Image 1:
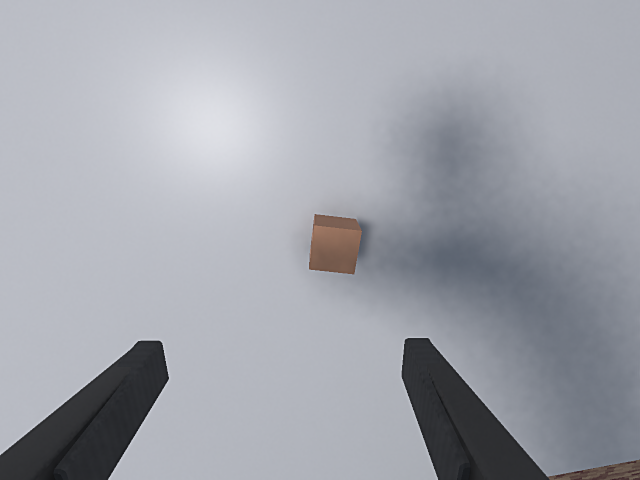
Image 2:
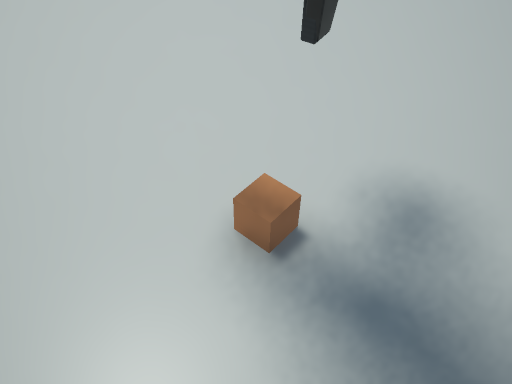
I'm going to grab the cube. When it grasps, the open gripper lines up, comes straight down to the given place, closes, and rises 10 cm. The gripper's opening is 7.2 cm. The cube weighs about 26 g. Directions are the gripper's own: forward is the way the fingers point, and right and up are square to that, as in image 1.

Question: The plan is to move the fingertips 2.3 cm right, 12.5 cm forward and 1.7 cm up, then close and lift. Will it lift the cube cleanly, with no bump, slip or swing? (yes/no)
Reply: no
